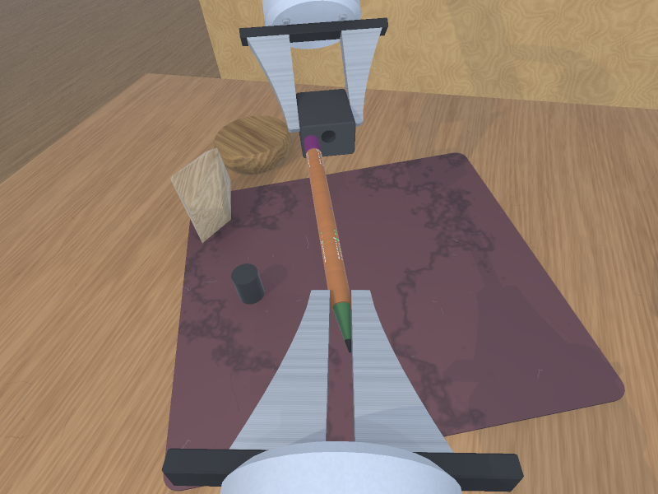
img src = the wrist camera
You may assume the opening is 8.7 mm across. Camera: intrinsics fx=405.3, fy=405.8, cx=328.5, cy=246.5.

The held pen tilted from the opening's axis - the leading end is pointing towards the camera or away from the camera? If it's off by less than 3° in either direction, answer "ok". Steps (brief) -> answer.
Leading end at [311, 140]
50 mm back along its center line: [323, 209]
If it were straight, that would be at [323, 209]
The difference has a component of 0.0 px towards the camera
At about 1.57 px/mm, that's 0.0 / 1.57 = 0.0 mm
Its back end leans asin(0.0 / 50) = 0° that way
=> ok
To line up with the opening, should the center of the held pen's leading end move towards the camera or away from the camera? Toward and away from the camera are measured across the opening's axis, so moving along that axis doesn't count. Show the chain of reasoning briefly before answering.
Leading end at [311, 140], opening at [328, 136]
Gap along the axis ≈ 23.3 mm
Pushed straight in, it lands at [306, 115]
Its miss has a component of 25.8 px towards the camera
Scale that way ≈ 1.49 px/mm
Offset = 25.8 / 1.49 = 17.3 mm
=> away
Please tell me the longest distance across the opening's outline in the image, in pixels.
15
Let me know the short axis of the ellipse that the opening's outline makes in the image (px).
12
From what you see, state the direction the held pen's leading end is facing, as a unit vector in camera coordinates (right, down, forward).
[-0.14, -0.77, 0.62]
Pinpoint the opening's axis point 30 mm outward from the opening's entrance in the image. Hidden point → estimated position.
[336, 169]
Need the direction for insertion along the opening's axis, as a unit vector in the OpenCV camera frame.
[-0.14, -0.77, 0.62]
